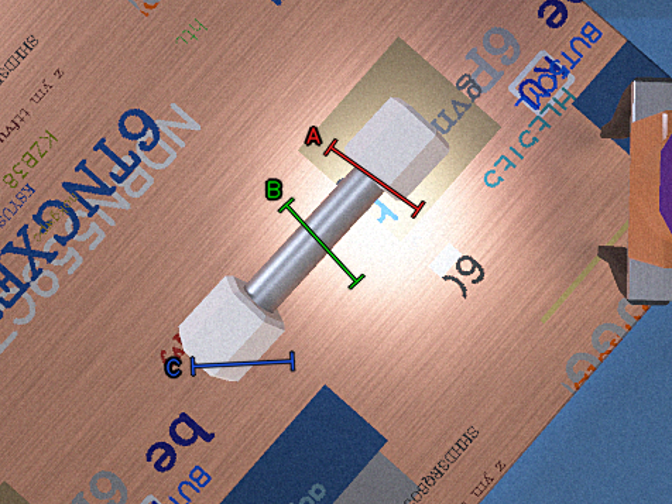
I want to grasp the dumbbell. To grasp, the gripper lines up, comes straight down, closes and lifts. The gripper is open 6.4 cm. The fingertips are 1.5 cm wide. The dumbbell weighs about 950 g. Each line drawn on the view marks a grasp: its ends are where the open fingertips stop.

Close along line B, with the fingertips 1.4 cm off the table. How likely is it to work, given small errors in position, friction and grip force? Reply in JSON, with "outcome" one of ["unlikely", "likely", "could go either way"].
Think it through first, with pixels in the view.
Open fingertips: [286, 205] and [356, 281]
Way in: clear.
The fingers overlap it by 1.9 cm from their tips.
Width at the pads: 2.4 cm
Once gripped, the pads press on it head-on.
Weight: about 950 g
Center of mass: [314, 238], 0.1 cm horizontally from the middle of where it's gripped
The pads can hold that.
Answer: {"outcome": "likely"}
